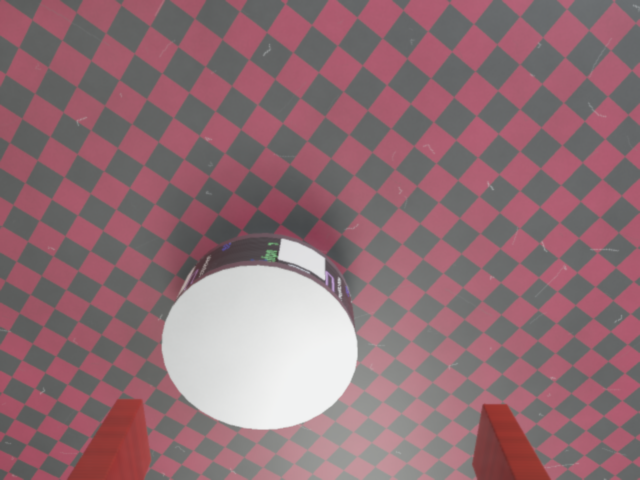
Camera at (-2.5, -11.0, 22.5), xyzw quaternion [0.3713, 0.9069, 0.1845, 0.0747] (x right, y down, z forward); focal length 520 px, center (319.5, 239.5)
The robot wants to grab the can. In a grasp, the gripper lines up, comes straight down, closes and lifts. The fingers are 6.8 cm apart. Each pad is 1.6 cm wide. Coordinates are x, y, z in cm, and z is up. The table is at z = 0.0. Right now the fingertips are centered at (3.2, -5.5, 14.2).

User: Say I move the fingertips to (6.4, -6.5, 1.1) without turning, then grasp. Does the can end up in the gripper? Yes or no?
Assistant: No

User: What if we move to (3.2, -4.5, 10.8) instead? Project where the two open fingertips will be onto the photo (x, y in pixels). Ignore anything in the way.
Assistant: (214, 361) and (465, 365)
